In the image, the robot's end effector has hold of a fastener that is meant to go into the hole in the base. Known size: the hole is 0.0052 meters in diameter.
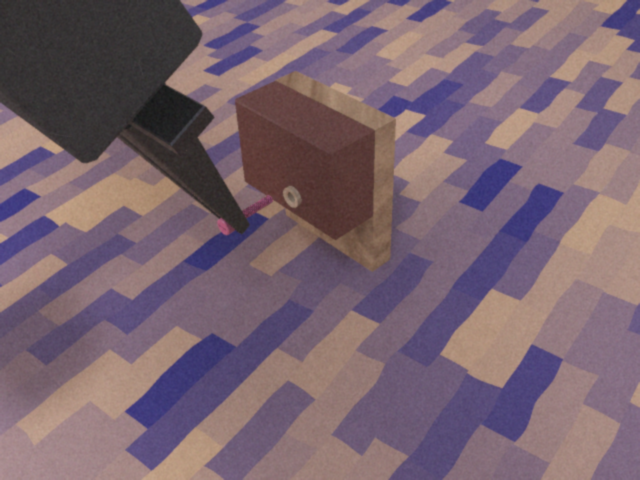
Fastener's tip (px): (270, 198)
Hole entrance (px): (290, 197)
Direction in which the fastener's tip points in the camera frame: [0.71, -0.48, 0.51]
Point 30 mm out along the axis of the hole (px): (238, 227)
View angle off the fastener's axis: 61°
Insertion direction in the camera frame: [0.73, -0.46, 0.51]
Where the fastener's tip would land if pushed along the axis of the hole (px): (285, 190)
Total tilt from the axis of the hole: 1°
